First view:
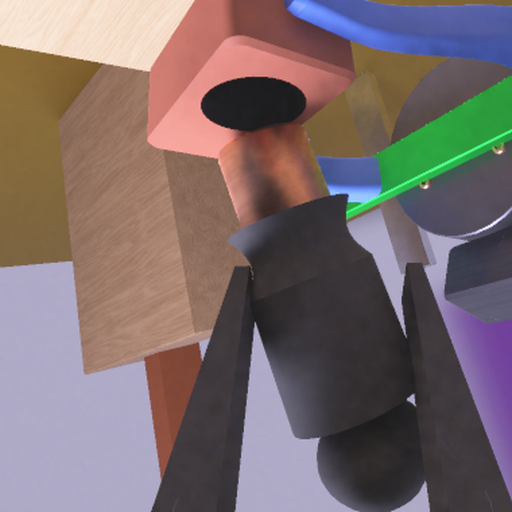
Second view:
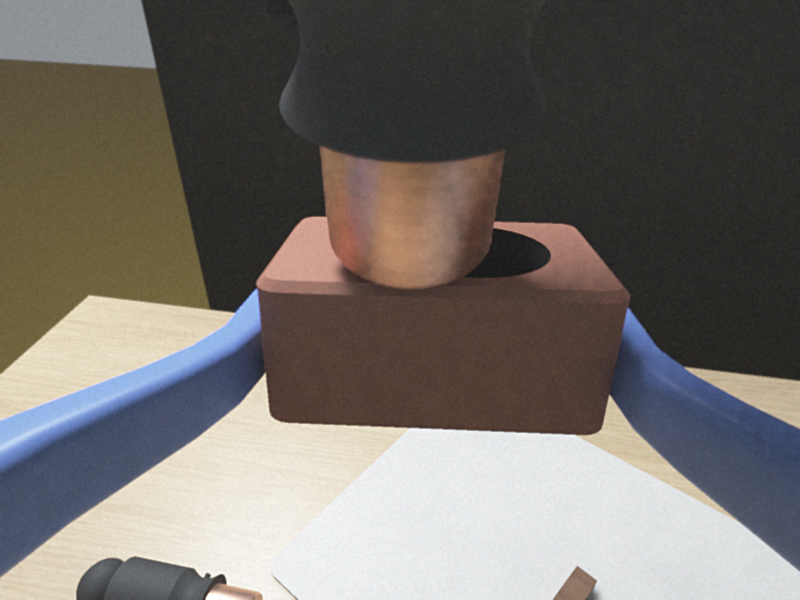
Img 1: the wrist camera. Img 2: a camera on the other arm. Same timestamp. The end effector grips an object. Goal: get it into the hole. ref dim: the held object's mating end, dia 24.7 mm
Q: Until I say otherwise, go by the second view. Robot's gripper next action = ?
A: Tilt the object's tail end 18° away from the viewer, pivoting on its tip. Move the object 9.8 mm to the right and 7.7 mm away from the viewer. Then push it straight in.
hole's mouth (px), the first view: (254, 106)
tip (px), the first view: (261, 142)
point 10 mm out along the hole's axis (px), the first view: (256, 141)
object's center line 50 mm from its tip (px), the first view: (328, 323)
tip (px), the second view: (410, 238)
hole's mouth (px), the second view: (470, 248)
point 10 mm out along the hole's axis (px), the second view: (475, 189)
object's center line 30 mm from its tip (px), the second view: (414, 31)
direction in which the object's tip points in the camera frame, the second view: [-0.01, 0.73, 0.68]
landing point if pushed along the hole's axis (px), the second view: (409, 261)
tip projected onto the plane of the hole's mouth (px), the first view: (260, 129)
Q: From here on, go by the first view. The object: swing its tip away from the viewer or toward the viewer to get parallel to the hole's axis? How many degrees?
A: away, 9°
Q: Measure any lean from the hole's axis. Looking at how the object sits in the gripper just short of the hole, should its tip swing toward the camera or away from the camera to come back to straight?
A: Its tip should swing 9° away from the camera.
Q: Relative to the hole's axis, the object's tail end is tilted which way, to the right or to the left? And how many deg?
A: right, 16°
